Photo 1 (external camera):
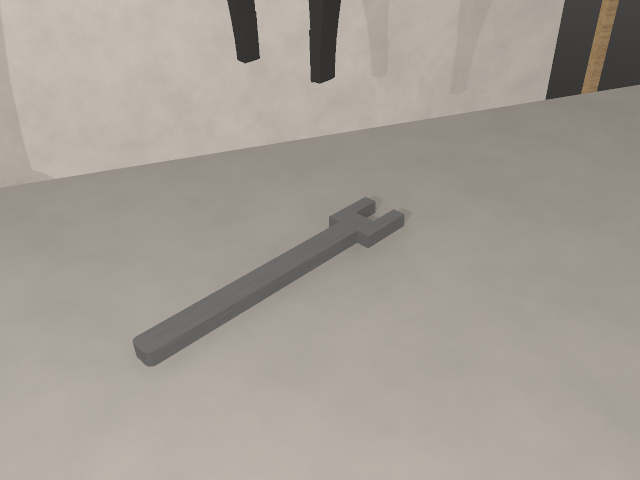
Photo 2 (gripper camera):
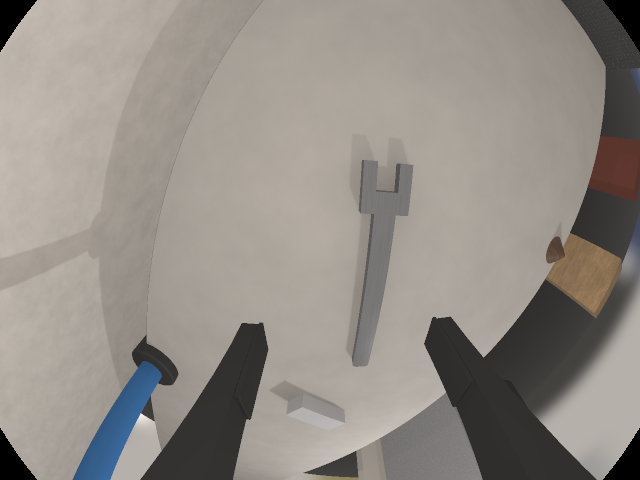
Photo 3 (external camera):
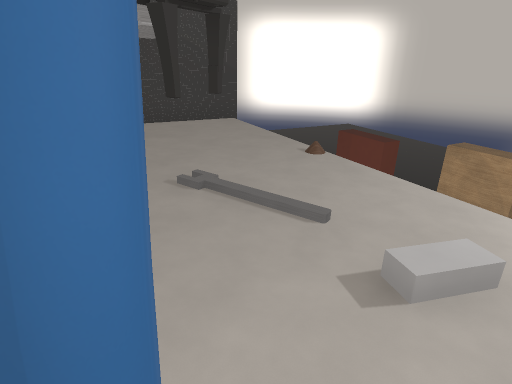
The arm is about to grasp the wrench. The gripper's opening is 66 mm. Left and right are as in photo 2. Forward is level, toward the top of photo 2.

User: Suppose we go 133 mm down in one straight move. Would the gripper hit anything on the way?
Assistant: Yes.
